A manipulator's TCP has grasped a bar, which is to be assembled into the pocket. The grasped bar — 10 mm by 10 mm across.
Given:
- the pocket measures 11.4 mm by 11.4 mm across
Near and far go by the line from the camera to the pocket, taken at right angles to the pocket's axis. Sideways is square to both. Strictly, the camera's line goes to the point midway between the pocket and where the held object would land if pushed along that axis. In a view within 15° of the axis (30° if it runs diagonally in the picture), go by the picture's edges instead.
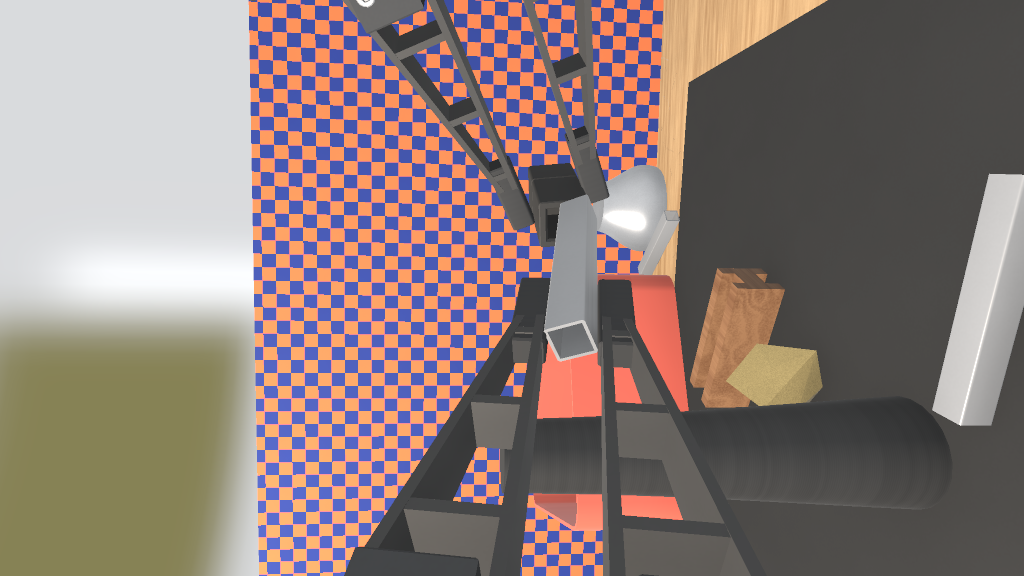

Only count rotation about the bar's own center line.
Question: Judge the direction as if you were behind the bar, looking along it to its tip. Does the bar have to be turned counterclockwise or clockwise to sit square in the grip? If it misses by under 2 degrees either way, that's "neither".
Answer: Clockwise

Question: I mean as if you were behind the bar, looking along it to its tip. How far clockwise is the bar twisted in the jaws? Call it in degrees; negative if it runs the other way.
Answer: -21
